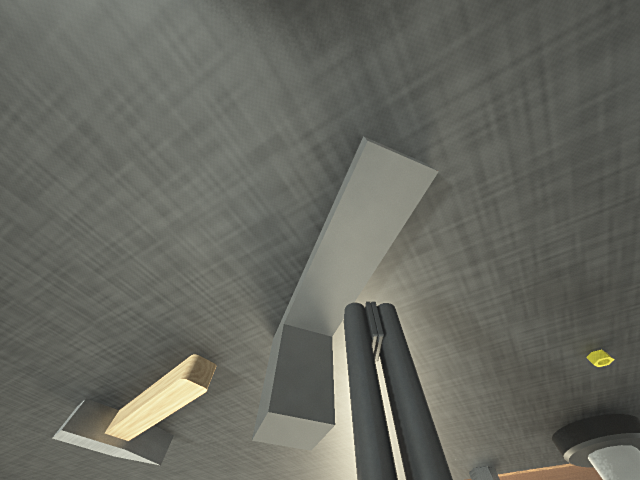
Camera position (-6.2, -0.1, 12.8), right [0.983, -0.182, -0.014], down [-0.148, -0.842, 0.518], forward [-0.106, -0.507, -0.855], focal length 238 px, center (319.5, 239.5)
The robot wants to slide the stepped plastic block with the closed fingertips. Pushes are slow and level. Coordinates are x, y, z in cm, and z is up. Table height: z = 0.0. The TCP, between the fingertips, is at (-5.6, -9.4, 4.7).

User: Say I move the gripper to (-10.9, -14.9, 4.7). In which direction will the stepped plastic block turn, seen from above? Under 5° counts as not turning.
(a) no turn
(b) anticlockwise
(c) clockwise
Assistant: a

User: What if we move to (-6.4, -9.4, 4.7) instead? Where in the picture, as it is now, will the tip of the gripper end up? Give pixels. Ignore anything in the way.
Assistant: (353, 316)

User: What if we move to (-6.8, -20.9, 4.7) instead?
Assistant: (365, 422)
